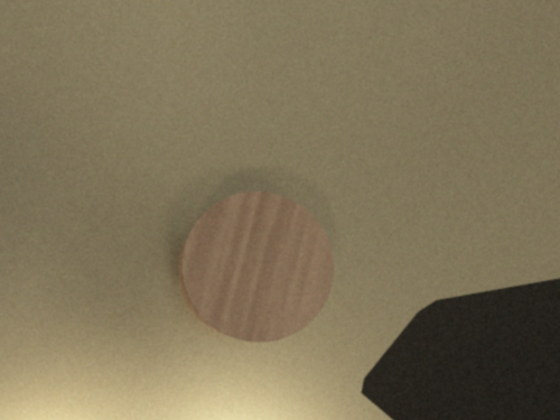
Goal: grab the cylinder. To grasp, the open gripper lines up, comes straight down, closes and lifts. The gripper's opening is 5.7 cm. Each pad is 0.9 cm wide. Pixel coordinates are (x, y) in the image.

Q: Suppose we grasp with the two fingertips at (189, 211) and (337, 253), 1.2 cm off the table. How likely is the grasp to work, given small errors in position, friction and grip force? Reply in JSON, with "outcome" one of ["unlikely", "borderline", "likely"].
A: {"outcome": "likely"}
